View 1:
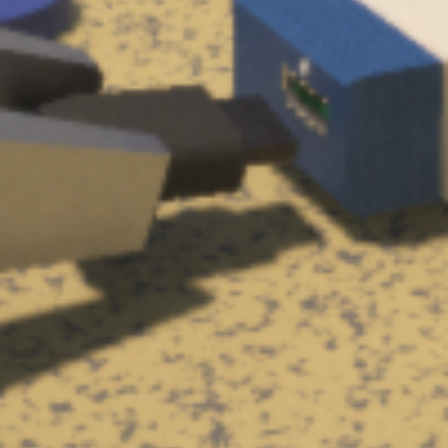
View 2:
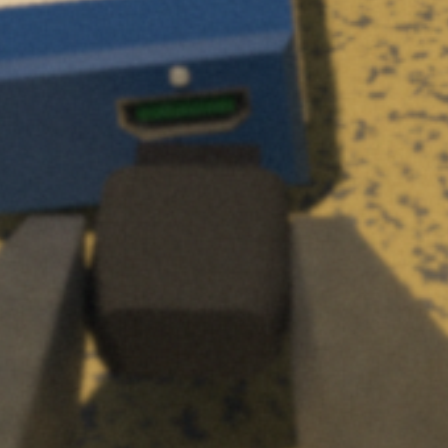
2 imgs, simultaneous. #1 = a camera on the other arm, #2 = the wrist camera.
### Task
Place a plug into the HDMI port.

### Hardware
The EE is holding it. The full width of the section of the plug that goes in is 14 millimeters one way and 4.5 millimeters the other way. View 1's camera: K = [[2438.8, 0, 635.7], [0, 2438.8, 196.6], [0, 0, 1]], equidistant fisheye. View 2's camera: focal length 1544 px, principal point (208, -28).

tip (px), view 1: (278, 131)
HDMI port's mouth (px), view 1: (306, 102)
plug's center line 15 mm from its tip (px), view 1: (180, 141)
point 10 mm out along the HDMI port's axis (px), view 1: (242, 115)
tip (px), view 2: (199, 159)
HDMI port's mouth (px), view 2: (185, 114)
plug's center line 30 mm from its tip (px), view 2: (186, 317)
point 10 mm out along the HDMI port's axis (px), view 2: (184, 164)
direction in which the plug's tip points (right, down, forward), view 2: [0.04, -0.39, 0.92]
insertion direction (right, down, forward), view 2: [0.00, -0.47, 0.88]
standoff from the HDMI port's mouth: 5.0 mm
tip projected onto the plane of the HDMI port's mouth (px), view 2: (199, 134)
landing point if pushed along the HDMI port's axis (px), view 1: (310, 125)
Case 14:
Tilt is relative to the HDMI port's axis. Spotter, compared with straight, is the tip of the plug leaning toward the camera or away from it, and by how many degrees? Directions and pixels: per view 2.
Away from the camera, 5°
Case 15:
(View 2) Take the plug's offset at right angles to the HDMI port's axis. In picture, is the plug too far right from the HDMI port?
Yes
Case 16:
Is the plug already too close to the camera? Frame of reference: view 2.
No
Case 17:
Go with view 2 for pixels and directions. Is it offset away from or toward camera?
Away
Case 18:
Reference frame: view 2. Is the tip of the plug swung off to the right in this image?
Yes.
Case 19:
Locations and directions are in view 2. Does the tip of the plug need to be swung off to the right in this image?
No.
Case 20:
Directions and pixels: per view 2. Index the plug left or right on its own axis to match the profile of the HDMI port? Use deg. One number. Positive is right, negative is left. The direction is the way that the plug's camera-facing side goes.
-7
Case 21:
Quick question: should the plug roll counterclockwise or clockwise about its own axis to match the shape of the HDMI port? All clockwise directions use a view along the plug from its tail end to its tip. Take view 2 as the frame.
counterclockwise
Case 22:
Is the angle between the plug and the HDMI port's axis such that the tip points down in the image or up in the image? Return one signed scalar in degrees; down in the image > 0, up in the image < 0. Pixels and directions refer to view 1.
5
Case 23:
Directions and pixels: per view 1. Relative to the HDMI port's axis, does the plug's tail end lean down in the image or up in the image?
up
